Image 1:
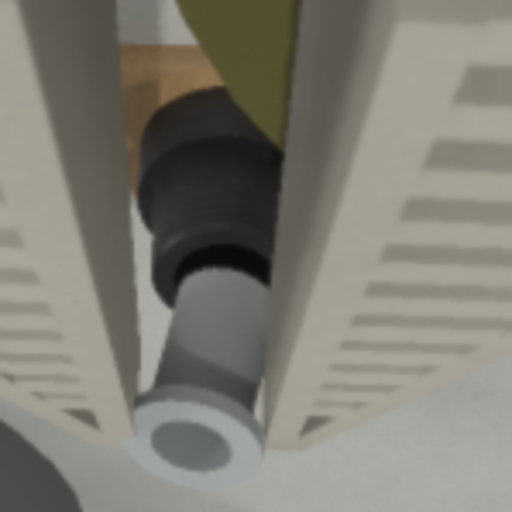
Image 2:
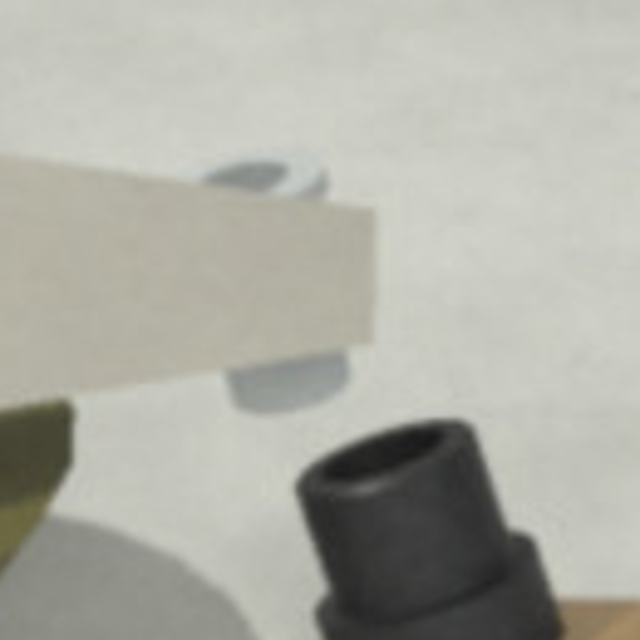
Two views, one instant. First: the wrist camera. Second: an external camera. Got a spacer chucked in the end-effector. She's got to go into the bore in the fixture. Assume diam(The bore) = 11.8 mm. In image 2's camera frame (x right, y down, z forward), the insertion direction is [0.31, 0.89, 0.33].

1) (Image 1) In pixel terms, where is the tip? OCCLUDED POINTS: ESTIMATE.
(227, 304)

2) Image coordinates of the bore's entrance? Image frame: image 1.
(225, 280)

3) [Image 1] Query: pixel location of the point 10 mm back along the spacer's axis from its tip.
(209, 375)

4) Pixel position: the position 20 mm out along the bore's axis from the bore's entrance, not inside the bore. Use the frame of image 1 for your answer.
(224, 419)

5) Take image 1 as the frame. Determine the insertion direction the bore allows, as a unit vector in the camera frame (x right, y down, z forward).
[-0.04, -0.84, 0.55]

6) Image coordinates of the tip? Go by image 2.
(291, 387)

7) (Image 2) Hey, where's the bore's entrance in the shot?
(383, 455)

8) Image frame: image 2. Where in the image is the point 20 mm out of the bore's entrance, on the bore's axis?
(310, 242)

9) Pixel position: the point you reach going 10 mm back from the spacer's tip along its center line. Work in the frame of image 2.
(265, 282)

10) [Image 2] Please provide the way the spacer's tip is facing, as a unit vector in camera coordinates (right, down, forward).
[0.20, 0.85, 0.48]

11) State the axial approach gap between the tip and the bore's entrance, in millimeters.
9.1

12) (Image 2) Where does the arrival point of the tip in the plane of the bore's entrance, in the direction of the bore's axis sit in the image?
(325, 482)

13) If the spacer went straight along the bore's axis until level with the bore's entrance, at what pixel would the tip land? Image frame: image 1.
(228, 242)

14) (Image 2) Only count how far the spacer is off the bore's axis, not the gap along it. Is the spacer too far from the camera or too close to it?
Too close to the camera, by 2.4 mm.

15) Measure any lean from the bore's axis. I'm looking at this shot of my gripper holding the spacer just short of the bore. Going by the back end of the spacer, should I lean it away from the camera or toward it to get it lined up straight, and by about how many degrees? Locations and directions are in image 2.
Away from the camera, 9.4°

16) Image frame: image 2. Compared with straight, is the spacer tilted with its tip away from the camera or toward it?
It's tilted with its tip away from the camera.

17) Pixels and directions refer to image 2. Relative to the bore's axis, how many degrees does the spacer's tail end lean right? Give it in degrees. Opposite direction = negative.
4.9

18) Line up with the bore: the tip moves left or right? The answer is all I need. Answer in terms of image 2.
right

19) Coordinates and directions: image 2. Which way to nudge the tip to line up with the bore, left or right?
right
